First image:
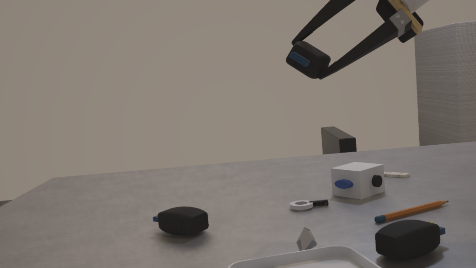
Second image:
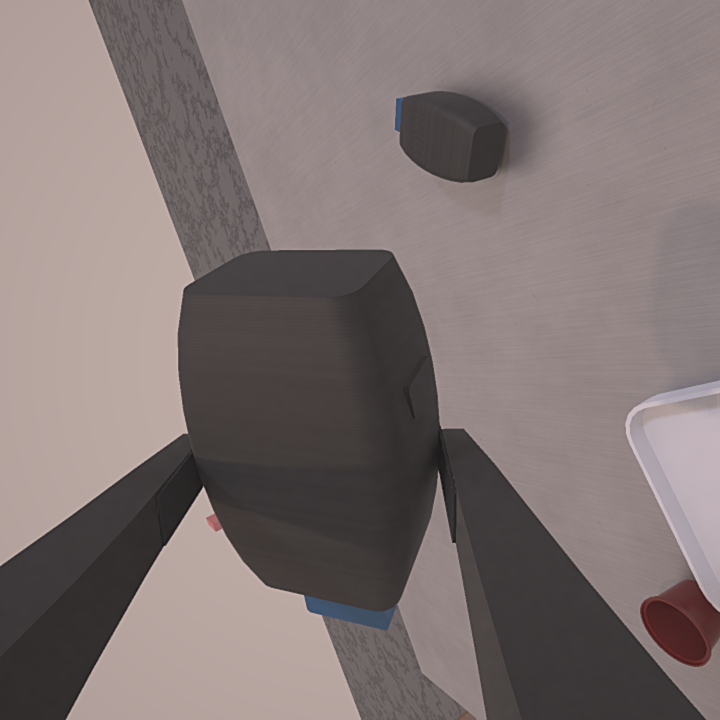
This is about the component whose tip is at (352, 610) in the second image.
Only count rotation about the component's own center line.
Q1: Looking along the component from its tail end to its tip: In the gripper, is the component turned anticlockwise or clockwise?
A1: clockwise

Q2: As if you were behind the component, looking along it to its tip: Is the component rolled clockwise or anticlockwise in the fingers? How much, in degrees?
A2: clockwise, 19°

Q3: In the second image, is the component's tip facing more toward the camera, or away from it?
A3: away
